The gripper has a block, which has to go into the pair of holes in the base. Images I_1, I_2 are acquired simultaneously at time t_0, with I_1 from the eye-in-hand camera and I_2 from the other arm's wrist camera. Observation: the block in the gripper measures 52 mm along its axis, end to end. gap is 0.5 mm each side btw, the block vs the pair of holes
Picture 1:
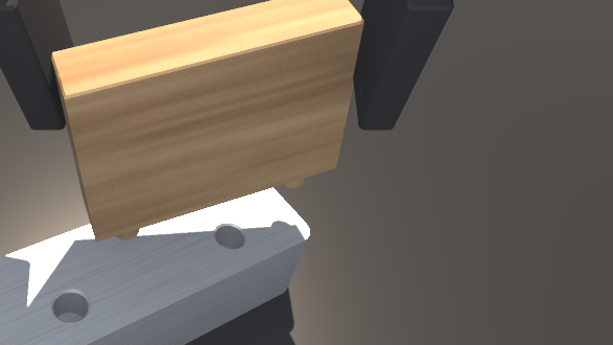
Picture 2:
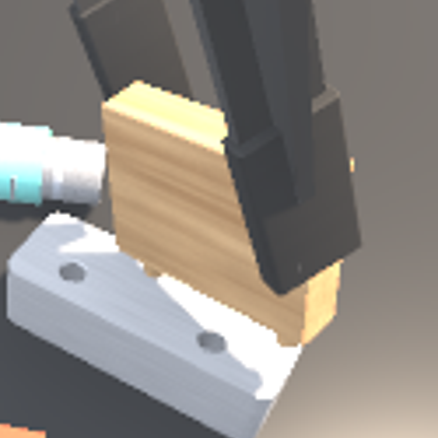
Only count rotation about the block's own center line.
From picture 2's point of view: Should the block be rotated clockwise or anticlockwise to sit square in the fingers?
Clockwise
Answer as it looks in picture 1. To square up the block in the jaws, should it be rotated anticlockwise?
No
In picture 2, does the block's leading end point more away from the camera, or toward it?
Away
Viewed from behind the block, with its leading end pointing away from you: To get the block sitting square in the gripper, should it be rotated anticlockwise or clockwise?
Clockwise
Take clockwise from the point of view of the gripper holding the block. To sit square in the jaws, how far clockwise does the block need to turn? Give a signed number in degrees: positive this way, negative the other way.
21
